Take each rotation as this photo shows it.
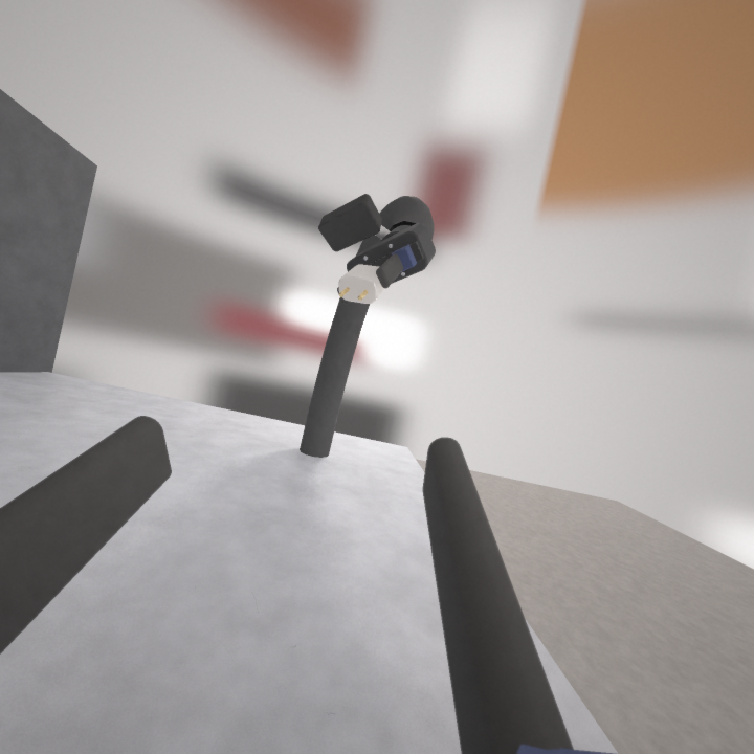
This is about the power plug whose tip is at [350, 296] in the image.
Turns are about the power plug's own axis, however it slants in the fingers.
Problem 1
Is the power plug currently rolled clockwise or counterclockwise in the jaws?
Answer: Clockwise

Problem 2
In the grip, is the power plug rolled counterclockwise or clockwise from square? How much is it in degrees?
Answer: 29.4 degrees clockwise
